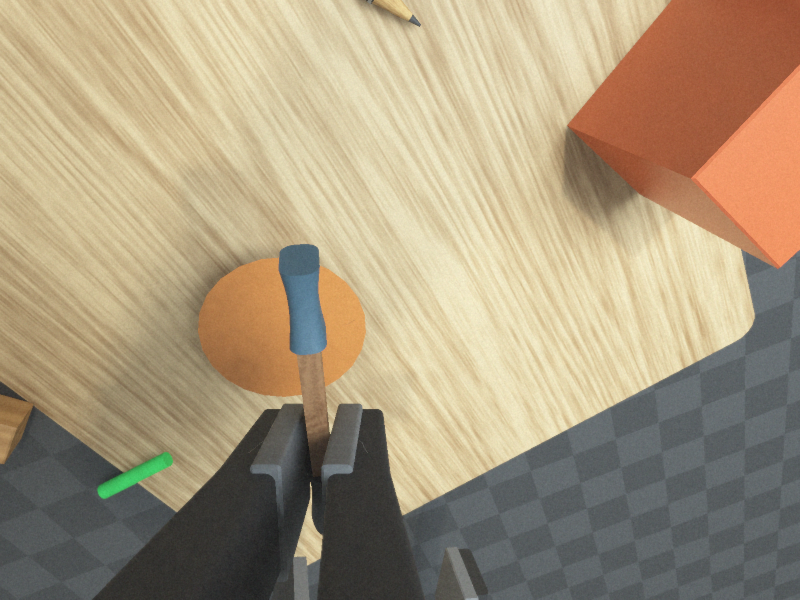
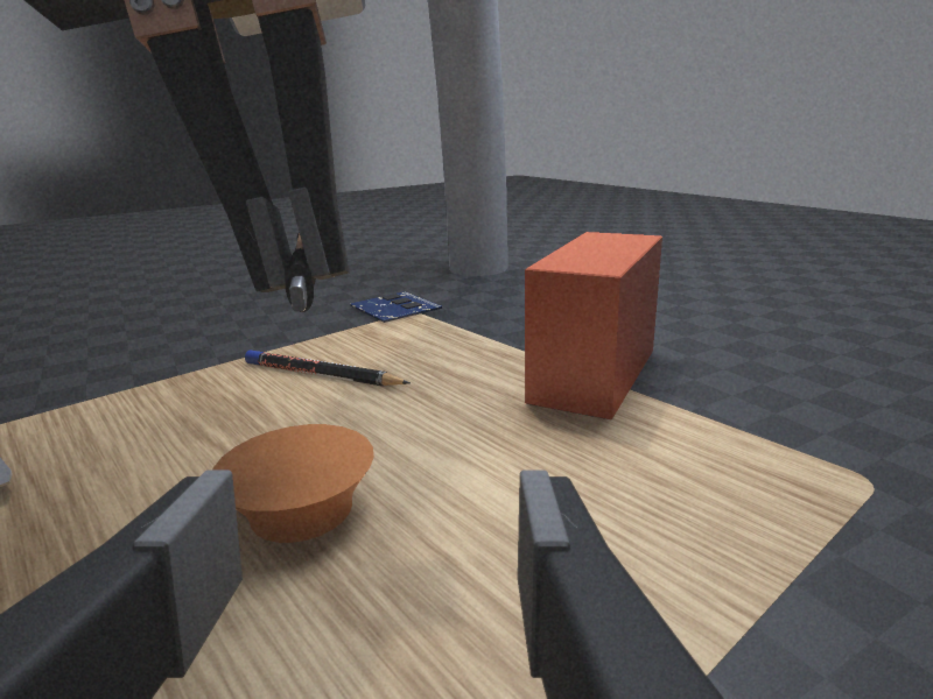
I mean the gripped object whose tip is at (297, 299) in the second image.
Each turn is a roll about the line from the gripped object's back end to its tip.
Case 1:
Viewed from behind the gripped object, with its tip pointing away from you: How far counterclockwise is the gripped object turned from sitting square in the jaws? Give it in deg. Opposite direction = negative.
9
